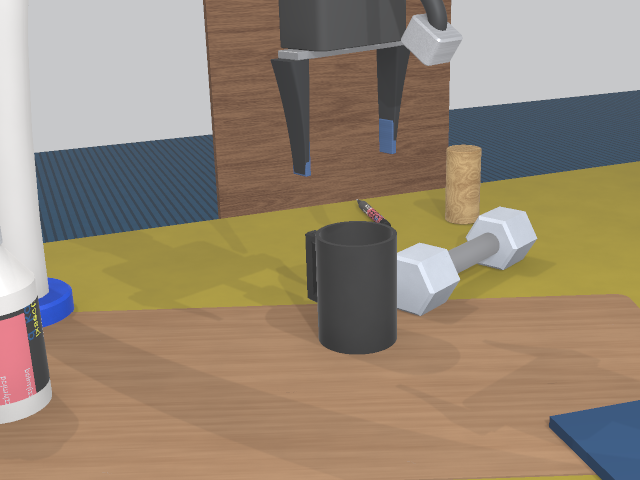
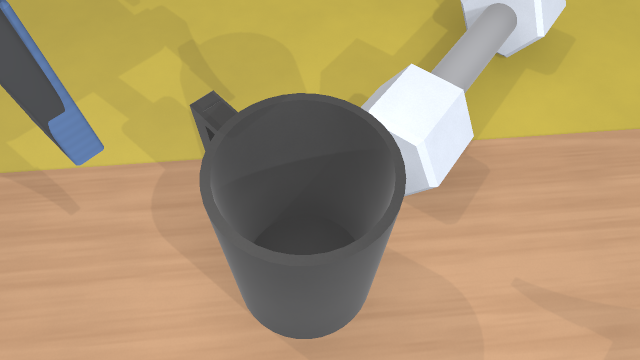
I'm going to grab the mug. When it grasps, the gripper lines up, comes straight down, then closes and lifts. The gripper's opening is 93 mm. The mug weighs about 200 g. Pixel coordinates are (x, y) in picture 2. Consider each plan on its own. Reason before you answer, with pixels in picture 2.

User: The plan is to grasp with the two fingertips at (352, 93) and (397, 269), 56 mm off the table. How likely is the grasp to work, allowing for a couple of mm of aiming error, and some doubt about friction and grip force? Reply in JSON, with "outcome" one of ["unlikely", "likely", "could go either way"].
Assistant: Way in: clear.
The fingers overlap it by 39 mm from their tips.
They only catch its edge, so the first finger pushes it aside.
Answer: {"outcome": "unlikely"}

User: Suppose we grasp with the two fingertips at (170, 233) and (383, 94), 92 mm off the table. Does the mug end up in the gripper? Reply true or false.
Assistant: Way in: clear.
The fingers overlap it by 4 mm from their tips.
Width at the pads: 67 mm
Once gripped, the pads press on it head-on.
Weight: about 200 g
Center of mass: (294, 226), 8 mm horizontally from the middle of where it's gripped
The pads can hold that.
Answer: true

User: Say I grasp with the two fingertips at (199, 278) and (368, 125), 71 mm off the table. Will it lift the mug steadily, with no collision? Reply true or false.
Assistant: Way in: clear.
The fingers overlap it by 25 mm from their tips.
Width at the pads: 67 mm
Once gripped, the pads press on it head-on.
Weight: about 200 g
Center of mass: (294, 226), 4 mm horizontally from the middle of where it's gripped
The pads can hold that.
Answer: true

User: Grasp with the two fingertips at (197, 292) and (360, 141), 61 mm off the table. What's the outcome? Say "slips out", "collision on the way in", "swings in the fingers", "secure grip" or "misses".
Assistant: Way in: clear.
The fingers overlap it by 34 mm from their tips.
Width at the pads: 67 mm
Once gripped, the pads press on it head-on.
Weight: about 200 g
Center of mass: (294, 226), 3 mm horizontally from the middle of where it's gripped
The pads can hold that.
Answer: secure grip

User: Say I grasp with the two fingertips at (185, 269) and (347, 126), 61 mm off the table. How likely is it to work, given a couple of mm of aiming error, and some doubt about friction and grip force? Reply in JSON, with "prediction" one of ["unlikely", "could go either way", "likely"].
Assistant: Way in: clear.
The fingers overlap it by 34 mm from their tips.
Width at the pads: 63 mm
Once gripped, the pads press on it about 20° from head-on.
Weight: about 200 g
Center of mass: (294, 226), 11 mm horizontally from the middle of where it's gripped
The pads can hold that.
Answer: {"prediction": "likely"}

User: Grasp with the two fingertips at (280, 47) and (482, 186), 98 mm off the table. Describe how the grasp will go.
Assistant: Way in: clear.
Between the pads: nothing. They close 3 mm short of it.
Answer: The fingers miss it, and close on air.

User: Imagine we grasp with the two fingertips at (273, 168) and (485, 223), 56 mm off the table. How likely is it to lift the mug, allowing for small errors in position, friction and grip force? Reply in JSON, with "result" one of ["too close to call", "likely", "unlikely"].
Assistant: Way in: a finger hits the mug at (267, 99).
Answer: {"result": "unlikely"}

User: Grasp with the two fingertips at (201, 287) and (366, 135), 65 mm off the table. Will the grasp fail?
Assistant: Way in: clear.
The fingers overlap it by 30 mm from their tips.
Width at the pads: 67 mm
Once gripped, the pads press on it head-on.
Weight: about 200 g
Center of mass: (294, 226), 3 mm horizontally from the middle of where it's gripped
The pads can hold that.
Answer: No
